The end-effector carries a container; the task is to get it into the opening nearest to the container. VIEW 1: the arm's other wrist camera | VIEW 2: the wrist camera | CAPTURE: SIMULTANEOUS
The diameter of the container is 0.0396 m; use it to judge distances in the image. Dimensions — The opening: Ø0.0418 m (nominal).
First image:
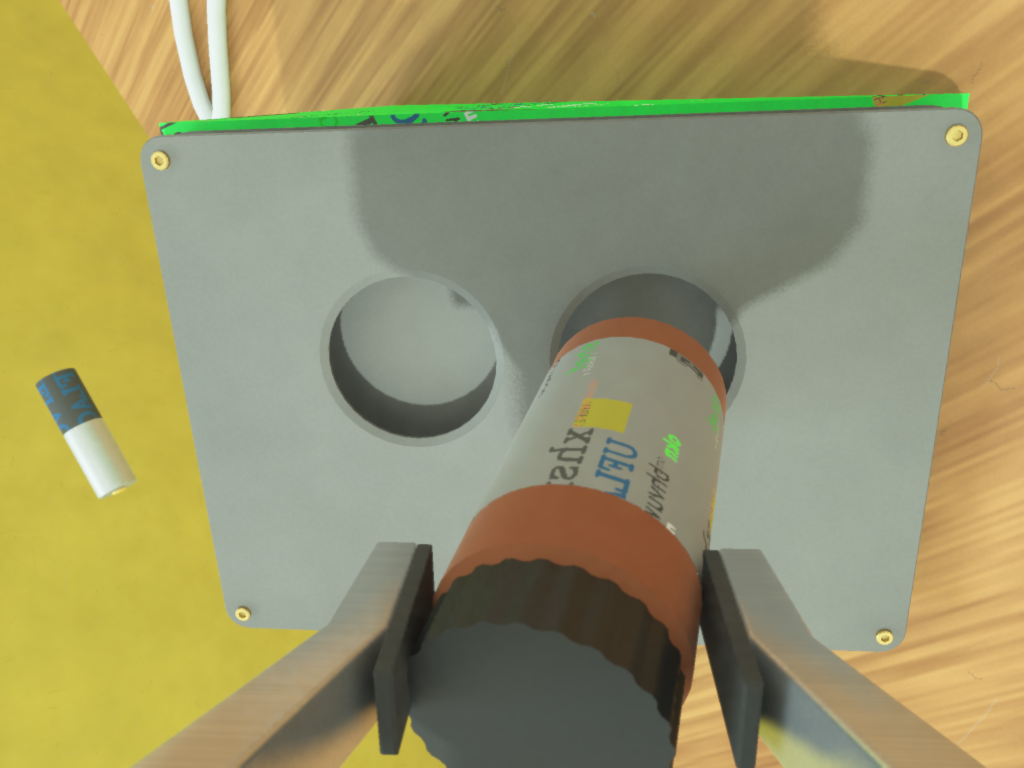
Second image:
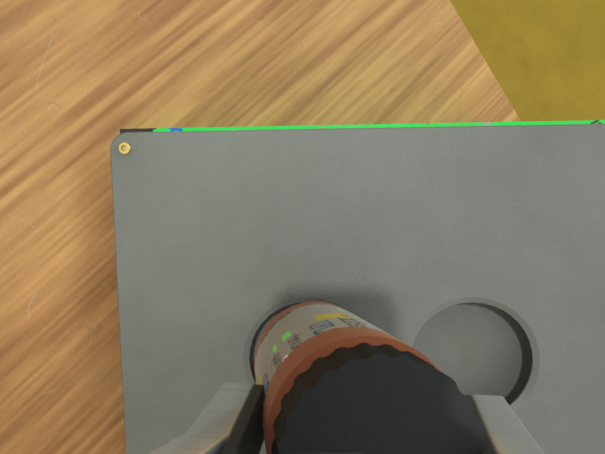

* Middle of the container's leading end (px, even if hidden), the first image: (636, 393)
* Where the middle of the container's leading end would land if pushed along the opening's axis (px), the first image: (634, 377)
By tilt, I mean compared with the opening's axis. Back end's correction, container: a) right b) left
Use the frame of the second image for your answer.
b
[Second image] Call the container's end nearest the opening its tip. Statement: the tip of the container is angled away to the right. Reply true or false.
false
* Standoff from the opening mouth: 11.0 mm
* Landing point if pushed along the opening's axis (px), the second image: (315, 350)
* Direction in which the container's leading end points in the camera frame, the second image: [-0.11, 0.04, 0.99]
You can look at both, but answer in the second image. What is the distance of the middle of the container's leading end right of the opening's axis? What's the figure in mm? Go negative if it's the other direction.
2.0
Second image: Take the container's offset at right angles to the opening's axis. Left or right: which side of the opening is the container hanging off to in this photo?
right
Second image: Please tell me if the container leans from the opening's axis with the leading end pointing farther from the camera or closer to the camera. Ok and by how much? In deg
Farther, 10°
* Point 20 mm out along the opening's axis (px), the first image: (650, 392)
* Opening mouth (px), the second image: (307, 360)
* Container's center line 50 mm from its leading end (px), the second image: (341, 400)
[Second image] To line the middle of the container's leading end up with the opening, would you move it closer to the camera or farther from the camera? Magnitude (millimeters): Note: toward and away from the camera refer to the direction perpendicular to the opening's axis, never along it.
Farther, 4.3 mm
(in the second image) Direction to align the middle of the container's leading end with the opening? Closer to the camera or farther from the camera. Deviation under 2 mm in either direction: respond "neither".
Farther
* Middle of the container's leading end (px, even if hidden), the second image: (313, 360)
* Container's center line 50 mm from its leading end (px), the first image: (592, 534)
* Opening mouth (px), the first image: (646, 361)
